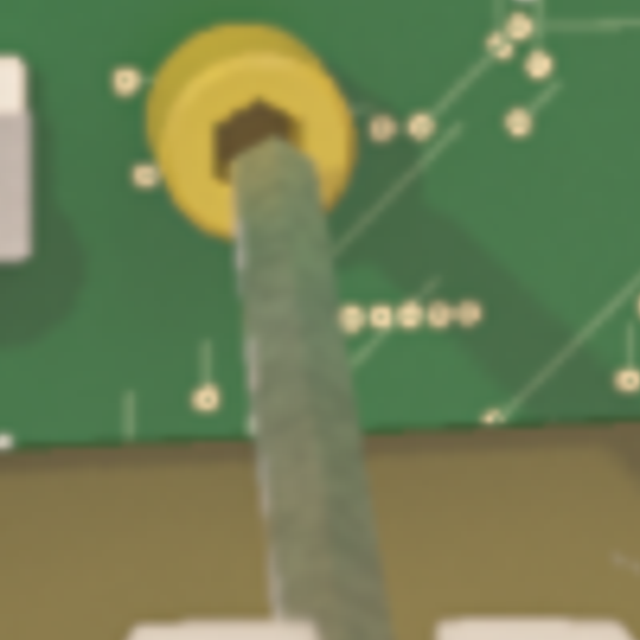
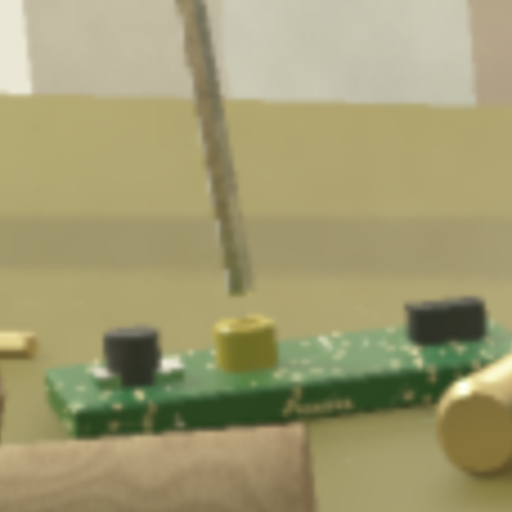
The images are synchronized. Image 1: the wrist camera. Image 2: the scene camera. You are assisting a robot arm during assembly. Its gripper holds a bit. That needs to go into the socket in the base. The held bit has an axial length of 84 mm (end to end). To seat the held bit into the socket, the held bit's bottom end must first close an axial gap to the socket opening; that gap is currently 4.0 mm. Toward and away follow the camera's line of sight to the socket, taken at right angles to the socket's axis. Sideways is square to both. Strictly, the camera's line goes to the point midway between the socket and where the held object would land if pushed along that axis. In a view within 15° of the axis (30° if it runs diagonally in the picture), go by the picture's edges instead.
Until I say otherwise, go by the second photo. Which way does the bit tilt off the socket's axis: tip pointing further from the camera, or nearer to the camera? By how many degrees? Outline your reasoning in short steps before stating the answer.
If it were straight, the bit would be seen about 80° from end-on
It's seen about 74° from end-on
Its tail end leans 80 - 74 = 6° nearer to the camera, so its tip points further from the camera
So: 6 degrees further
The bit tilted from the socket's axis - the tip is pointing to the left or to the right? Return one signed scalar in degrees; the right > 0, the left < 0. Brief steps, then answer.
Tip at [241, 292]
30 mm back along its center line: [202, 67]
If it were straight, that would be at [220, 60]
The difference has a component of 18.9 px to the left
At about 7.92 px/mm, that's 18.9 / 7.92 = 2.4 mm
Its tail end leans asin(2.4 / 30) = 5° that way, so its tip points to the right
So: 5
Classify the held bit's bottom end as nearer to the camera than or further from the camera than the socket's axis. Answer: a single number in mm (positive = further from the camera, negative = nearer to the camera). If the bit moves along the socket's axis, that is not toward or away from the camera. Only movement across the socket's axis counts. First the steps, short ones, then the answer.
The second photo: tip at [241, 292], socket at [244, 323]
The first photo: tip at [273, 180], socket at [259, 151]
Let g be the gap along the axis, d the offset away from the second photo's camera, and s the offset to the right in the second photo
s ≈ 0.0 mm
In the second photo it looks 3.9 mm out along the axis: 0.98 g + 0.18 d = 3.9
In the first photo it looks 1.3 mm out along the axis: 0.3 g - 0.77 d + 0.57 s = 1.3
Solving: g = 4.0 mm, d = -0.1 mm
So: -0.1
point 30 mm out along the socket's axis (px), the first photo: [382, 382]
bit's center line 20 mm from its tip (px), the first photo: [300, 380]
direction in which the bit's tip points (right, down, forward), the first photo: [0.00, -0.33, 0.94]
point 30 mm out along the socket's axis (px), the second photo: [223, 92]
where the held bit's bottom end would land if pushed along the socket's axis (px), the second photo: [244, 323]
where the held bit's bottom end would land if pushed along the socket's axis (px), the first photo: [259, 153]
